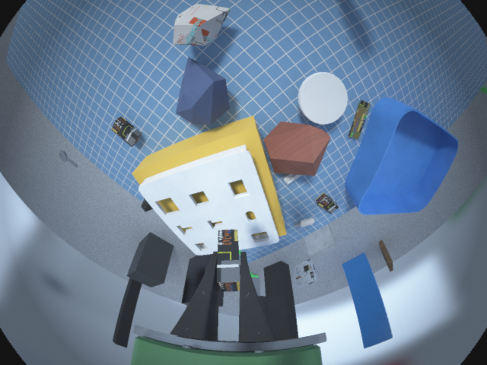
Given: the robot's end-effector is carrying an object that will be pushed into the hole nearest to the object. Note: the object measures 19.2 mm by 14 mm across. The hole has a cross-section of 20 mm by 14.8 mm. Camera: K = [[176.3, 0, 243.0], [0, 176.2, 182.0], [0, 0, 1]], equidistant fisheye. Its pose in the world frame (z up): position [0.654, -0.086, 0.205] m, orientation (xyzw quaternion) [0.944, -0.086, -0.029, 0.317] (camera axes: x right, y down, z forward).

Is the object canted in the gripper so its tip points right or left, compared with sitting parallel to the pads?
Left
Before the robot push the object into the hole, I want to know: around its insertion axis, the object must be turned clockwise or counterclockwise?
Counterclockwise
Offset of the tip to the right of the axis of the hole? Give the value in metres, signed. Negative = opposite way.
-0.006
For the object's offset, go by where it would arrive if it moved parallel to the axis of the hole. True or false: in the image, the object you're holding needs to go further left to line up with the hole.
False
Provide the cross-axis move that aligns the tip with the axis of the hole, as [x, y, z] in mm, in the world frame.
[5.1, -4.3, 0.0]
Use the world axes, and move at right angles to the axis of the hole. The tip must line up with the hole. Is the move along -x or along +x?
+x
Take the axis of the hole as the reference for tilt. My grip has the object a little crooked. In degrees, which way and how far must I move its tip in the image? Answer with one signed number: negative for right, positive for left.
-3°
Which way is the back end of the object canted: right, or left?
It's canted right.
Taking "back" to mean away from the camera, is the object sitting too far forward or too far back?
too far forward
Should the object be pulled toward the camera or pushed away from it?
pushed
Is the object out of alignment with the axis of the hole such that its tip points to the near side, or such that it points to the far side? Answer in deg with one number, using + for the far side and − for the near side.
1
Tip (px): (228, 236)
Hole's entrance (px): (238, 189)
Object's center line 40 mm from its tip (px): (229, 285)
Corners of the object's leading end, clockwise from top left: (219, 229), (236, 229), (238, 242), (221, 243)
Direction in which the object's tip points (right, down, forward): [-0.06, -0.59, 0.81]
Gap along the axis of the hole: 0.063 m
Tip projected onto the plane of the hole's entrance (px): (232, 186)
